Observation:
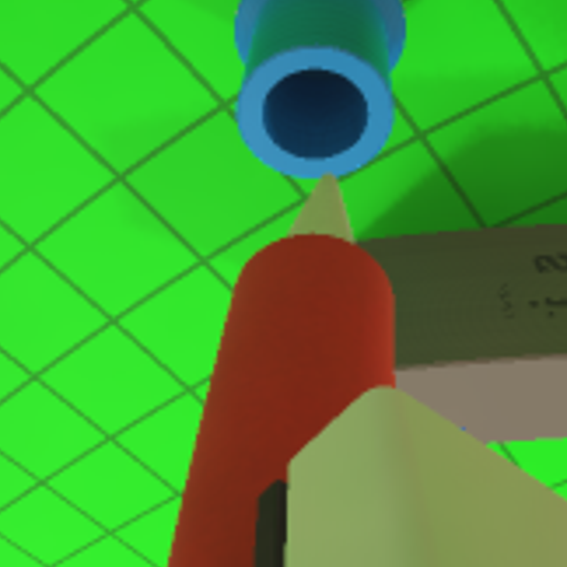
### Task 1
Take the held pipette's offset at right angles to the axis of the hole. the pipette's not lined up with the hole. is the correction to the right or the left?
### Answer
to the left
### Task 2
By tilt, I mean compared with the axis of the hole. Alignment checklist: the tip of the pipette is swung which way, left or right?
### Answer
right
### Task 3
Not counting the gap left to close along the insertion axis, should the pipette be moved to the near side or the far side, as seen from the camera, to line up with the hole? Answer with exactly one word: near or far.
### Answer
near
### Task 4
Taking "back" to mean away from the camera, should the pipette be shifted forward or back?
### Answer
forward
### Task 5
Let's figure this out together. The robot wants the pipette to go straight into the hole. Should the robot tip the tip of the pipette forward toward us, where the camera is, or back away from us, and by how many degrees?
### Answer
Forward toward us, 7 degrees.
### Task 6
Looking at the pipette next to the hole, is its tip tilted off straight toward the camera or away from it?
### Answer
Its tip is tilted off away from the camera.
